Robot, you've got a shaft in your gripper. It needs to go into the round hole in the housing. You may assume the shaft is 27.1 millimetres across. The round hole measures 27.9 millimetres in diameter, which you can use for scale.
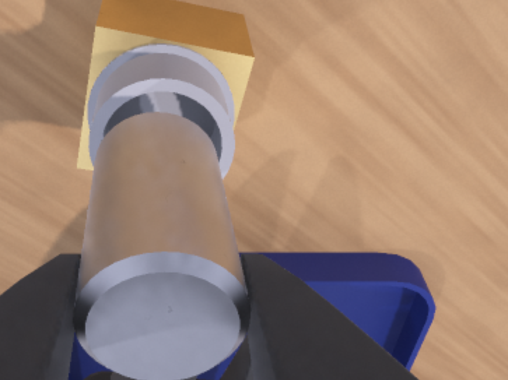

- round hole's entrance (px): [162, 148]
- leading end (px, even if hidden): [156, 163]
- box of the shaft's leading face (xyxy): [104, 116, 207, 206]
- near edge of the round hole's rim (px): [161, 91]
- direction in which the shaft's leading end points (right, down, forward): [-0.06, -0.54, 0.84]
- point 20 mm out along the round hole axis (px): [163, 193]
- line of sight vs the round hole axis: 27°
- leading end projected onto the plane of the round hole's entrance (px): [156, 150]
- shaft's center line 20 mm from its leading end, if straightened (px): [156, 213]
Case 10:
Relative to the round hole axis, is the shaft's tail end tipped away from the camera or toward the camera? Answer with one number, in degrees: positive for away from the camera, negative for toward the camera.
1
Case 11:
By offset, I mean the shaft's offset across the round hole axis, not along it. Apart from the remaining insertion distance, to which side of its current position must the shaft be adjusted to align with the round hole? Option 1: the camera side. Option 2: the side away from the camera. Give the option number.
1
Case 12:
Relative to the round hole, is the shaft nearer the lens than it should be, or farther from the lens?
Farther
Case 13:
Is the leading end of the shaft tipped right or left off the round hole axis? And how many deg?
left, 1°
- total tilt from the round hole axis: 1°
